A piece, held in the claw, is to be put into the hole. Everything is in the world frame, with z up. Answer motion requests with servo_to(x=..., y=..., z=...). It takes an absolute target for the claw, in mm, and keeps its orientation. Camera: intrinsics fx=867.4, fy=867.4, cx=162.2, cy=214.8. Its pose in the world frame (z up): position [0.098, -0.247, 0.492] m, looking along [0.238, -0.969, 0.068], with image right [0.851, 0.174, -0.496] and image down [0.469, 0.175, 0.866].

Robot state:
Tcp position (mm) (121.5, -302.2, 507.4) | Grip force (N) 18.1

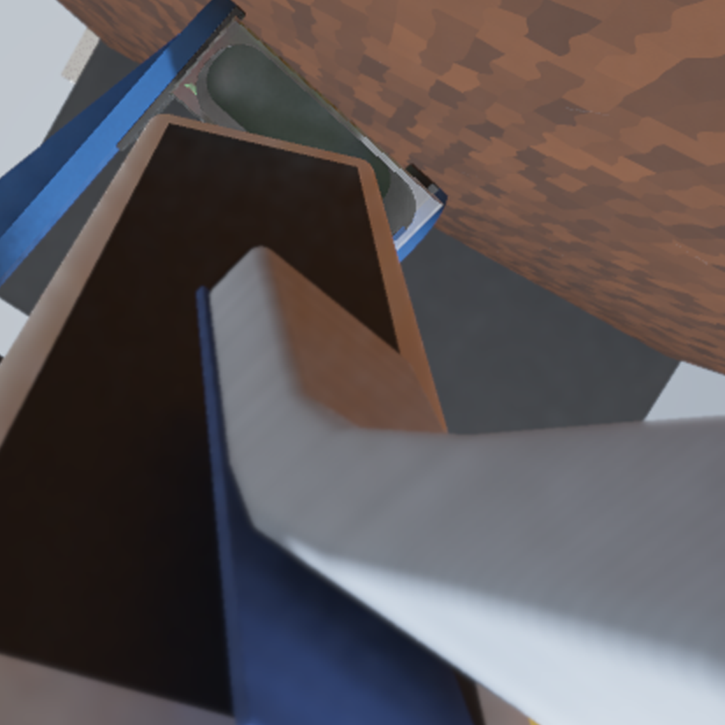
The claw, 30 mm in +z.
servo_to(x=121.5, y=-302.2, z=537.4)
